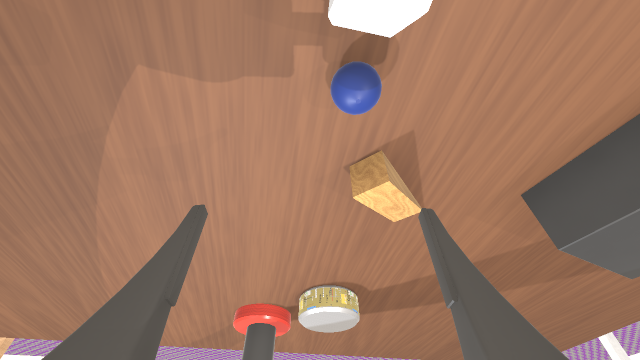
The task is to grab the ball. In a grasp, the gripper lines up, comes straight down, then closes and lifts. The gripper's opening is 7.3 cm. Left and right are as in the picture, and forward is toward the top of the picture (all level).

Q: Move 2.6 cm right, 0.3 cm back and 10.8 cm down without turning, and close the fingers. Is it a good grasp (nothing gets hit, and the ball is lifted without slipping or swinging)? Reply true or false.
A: true

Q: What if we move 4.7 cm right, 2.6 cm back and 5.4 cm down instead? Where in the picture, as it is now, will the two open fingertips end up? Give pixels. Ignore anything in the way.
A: [335, 162] and [470, 165]

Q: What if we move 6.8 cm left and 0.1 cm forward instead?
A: [6, 207] and [223, 211]

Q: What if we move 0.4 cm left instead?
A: [196, 208] and [409, 212]

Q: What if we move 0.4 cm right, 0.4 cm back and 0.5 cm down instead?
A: [224, 204] and [424, 207]

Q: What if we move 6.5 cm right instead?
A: [398, 208] and [608, 211]

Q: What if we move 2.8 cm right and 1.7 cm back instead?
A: [293, 238] and [482, 240]

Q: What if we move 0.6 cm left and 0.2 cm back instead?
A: [191, 212] and [401, 215]

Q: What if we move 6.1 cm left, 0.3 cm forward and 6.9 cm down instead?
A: [124, 100] and [268, 103]
